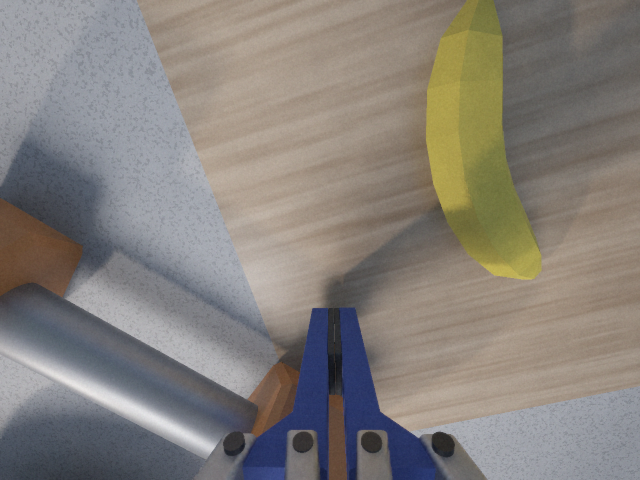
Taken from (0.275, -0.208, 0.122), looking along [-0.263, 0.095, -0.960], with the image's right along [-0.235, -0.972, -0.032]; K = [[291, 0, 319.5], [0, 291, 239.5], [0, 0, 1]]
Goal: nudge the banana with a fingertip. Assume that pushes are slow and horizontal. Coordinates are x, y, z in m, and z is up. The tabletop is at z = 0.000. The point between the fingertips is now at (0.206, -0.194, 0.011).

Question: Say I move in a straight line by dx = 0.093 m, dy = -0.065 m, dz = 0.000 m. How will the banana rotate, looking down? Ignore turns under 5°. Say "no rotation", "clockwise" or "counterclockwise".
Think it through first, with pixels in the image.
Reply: The push goes from (334, 325) to (465, 44).
In the image, it goes mostly up.
The center of mass is at (479, 166).
The push's line passes left of the center of mass.
Pushing up, left of the center of mass, turns it clockwise.
Answer: clockwise

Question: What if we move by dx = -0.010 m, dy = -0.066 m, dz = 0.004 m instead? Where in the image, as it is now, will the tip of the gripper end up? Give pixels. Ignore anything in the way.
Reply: (497, 321)
